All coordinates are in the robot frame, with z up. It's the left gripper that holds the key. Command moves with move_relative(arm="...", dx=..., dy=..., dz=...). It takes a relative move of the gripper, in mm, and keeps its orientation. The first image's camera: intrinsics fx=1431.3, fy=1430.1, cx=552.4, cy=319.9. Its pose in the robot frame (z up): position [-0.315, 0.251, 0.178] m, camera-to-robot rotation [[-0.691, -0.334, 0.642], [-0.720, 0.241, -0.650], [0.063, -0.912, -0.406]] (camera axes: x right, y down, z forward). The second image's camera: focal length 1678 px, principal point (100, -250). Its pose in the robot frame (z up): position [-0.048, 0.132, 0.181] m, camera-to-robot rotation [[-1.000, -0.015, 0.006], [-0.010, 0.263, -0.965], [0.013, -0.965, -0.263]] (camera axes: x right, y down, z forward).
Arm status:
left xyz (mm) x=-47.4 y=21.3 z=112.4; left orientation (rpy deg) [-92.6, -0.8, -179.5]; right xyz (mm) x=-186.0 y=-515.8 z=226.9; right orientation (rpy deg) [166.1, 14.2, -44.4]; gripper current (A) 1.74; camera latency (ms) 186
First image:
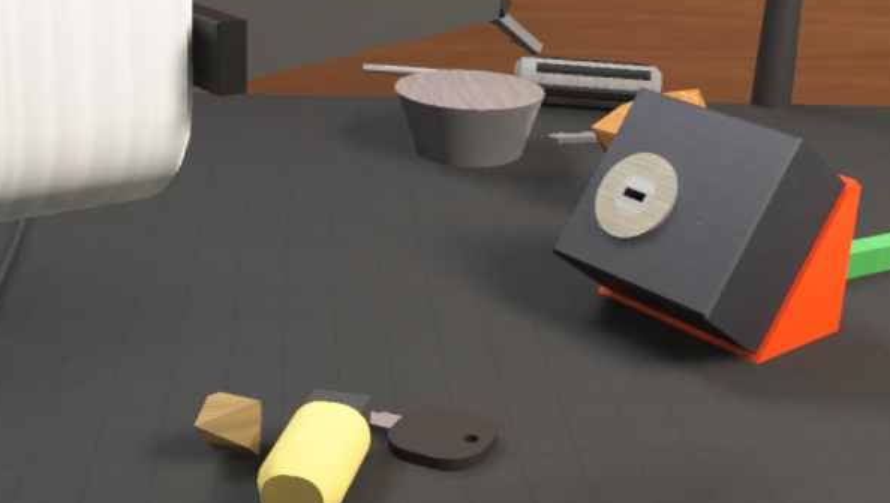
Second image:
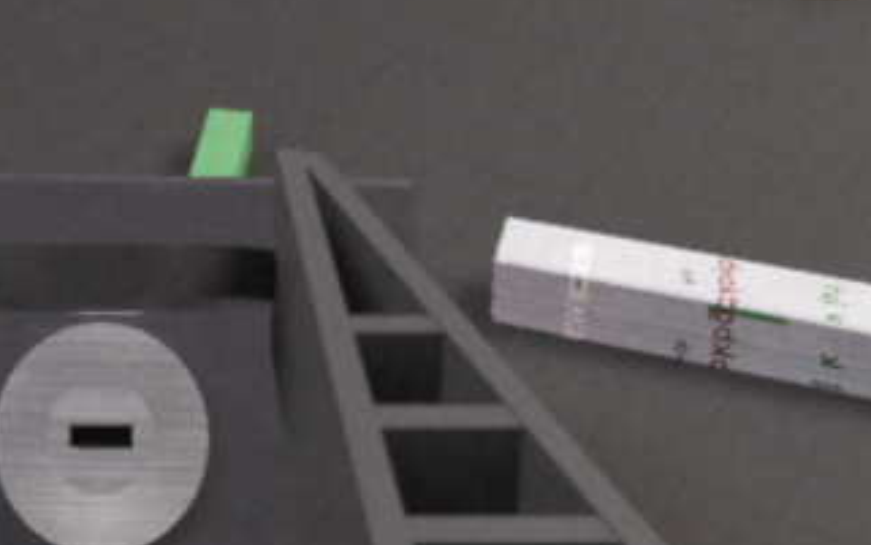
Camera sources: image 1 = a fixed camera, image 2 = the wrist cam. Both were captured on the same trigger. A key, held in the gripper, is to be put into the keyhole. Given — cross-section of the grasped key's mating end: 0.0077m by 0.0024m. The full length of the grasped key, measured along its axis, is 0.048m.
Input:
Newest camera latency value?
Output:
186 ms
